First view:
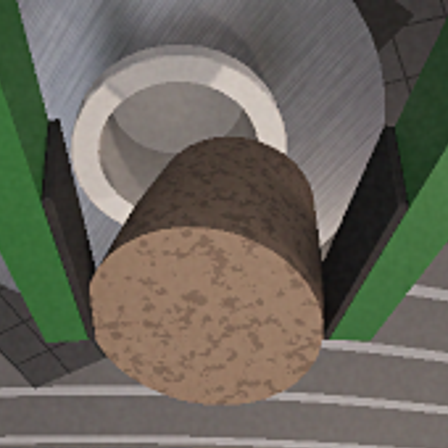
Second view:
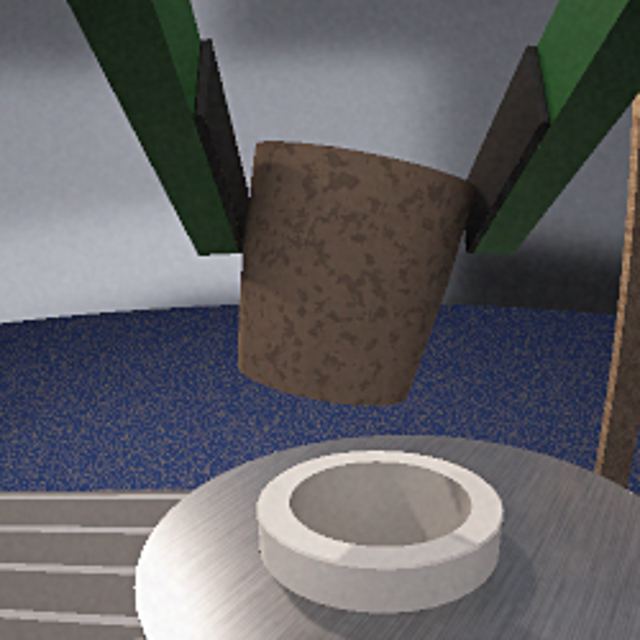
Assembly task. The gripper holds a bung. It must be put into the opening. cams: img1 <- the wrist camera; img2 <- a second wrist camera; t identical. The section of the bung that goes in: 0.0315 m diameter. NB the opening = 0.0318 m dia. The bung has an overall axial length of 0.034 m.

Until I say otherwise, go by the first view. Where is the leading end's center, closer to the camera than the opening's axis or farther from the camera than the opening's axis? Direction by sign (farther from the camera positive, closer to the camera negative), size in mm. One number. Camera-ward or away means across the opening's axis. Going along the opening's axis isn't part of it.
2
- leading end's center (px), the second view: (323, 377)
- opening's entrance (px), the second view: (380, 498)
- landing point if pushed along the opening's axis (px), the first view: (226, 154)
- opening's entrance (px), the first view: (178, 152)
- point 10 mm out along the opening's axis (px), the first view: (179, 172)
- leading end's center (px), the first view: (235, 204)
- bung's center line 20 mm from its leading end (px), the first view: (218, 267)
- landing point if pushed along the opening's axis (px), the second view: (325, 498)
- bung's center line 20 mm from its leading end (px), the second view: (347, 254)
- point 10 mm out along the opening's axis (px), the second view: (382, 445)
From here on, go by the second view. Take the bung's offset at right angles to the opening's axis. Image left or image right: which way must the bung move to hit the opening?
Image right
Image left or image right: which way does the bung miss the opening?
Image left
